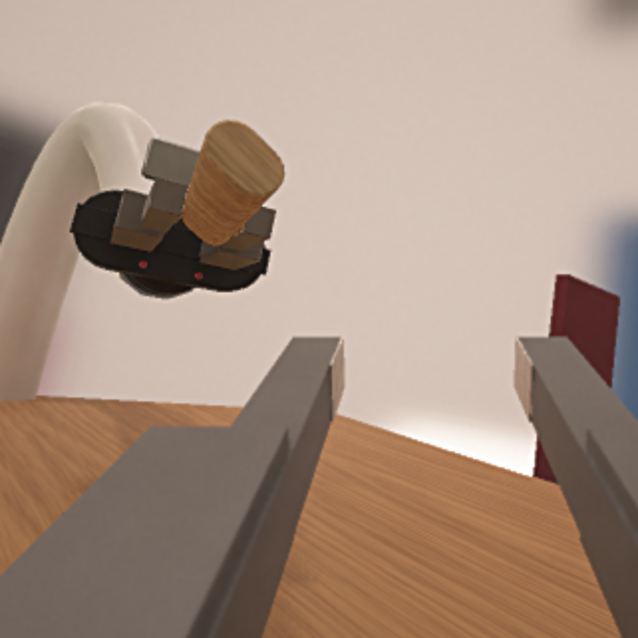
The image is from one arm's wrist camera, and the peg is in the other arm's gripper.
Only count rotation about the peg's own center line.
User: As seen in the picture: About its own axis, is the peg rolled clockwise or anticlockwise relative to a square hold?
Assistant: Clockwise
